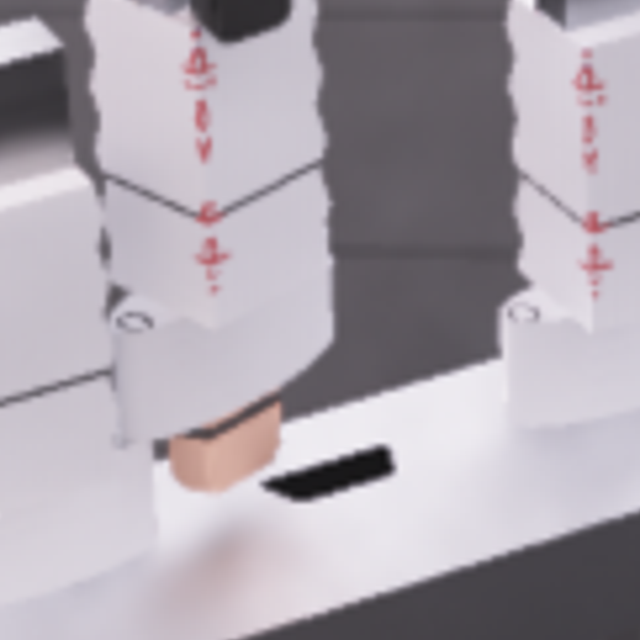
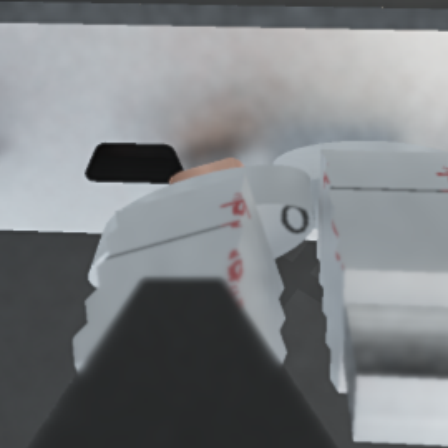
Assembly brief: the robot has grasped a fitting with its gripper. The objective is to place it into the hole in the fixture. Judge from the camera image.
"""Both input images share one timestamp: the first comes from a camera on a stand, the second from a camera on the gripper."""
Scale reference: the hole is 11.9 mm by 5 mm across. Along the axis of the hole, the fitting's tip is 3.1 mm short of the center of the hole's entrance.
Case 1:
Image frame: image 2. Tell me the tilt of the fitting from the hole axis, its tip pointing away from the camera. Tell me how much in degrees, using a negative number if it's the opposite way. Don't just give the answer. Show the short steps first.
If it were straight, the fitting would be seen about 23° from end-on
It's seen about 23° from end-on
Its tail end leans 23 - 23 = 0°
Answer: 0
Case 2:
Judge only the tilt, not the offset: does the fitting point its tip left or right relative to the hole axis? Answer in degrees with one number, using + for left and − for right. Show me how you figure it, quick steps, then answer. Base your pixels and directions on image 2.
Tip at [209, 176]
20 mm back along its center line: [198, 259]
If it were straight, that would be at [198, 259]
The difference has a component of 0.0 px right
At about 10.67 px/mm, that's 0.0 / 10.67 = 0.0 mm
Its tail end leans asin(0.0 / 20) = 0° that way
Answer: 0
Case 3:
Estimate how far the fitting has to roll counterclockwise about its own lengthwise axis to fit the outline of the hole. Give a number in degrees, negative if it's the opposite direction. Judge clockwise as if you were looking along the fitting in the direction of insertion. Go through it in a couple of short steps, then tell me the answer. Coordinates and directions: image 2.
Across its tip, its midline runs from [172, 187] to [246, 166]
Matched to the hole, that would run from [170, 175] to [247, 178]
So it's rolled about 19° counterclockwise
Answer: -19
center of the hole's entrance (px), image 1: [334, 475]
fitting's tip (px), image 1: [233, 471]
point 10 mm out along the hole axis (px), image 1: [328, 367]
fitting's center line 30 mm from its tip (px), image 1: [209, 134]
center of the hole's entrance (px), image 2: [135, 163]
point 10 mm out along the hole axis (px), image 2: [123, 198]
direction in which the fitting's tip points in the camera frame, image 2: [0.08, -0.28, 0.96]
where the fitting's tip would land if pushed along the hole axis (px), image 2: [210, 166]
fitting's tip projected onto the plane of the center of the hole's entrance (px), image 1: [236, 505]
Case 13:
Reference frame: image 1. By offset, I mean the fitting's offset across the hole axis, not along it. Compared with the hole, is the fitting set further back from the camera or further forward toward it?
Further forward
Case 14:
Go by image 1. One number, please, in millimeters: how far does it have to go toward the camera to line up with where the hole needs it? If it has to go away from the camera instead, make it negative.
-3.5 mm
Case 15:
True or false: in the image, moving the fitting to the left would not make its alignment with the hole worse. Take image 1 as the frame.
False
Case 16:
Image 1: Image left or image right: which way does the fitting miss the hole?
Image left
